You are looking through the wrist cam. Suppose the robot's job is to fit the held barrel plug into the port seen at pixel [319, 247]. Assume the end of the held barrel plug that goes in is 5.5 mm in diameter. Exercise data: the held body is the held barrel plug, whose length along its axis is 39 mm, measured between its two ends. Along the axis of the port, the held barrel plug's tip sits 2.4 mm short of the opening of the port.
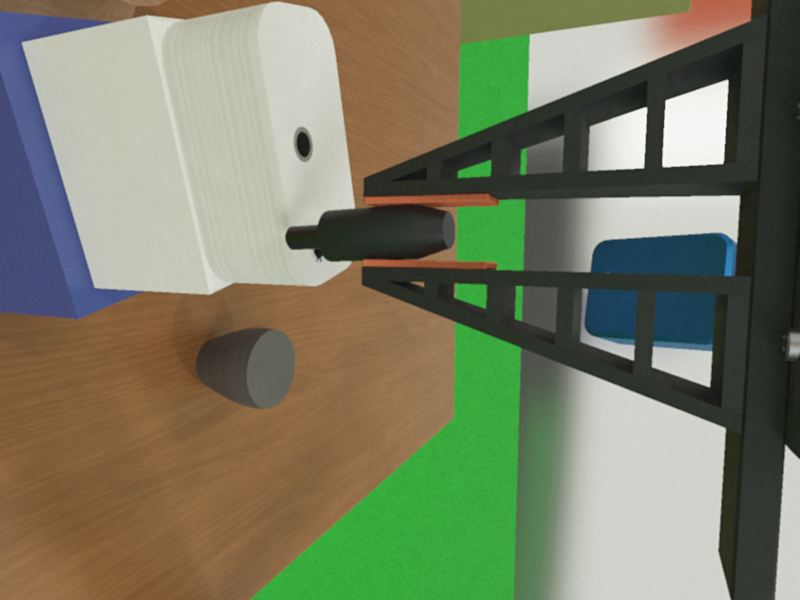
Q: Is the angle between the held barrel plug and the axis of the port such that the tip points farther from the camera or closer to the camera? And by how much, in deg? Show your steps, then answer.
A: Tip at (289, 238)
30 mm back along its center line: (409, 232)
If it were straight, that would be at (409, 238)
The difference has a component of 0.1 px closer to the camera
At about 1.87 px/mm, that's 0.1 / 1.87 = 0.1 mm
Its tail end leans asin(0.1 / 30) = 0° that way
Answer: 0°
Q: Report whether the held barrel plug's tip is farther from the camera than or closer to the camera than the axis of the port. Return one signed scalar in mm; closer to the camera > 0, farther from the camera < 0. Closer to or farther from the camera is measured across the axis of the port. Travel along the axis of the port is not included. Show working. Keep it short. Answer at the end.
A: Tip at (289, 238), port at (319, 247)
Gap along the axis ≈ 2.4 mm
Pushed straight in, it lands at (281, 238)
Its miss has a component of 37.7 px closer to the camera
Scale that way ≈ 2.3 px/mm
Offset = 37.7 / 2.3 = 16.4 mm
Answer: +16.4
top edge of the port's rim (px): (318, 236)
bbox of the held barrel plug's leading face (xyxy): [284, 230, 294, 246]
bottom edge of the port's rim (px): (319, 258)
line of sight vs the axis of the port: 58°
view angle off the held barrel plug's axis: 55°
